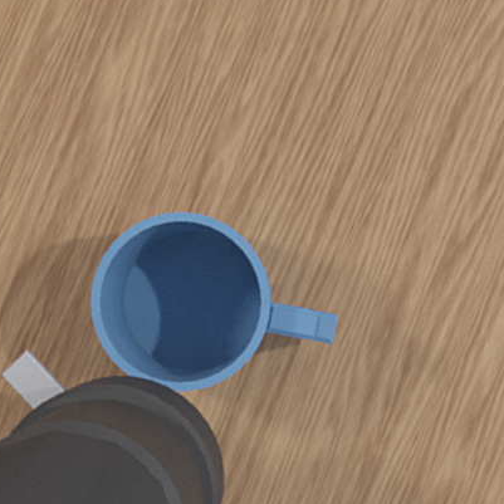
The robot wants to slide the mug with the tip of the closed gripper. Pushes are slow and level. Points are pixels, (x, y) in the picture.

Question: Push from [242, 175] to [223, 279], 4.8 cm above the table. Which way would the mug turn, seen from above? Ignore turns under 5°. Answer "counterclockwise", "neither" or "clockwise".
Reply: clockwise
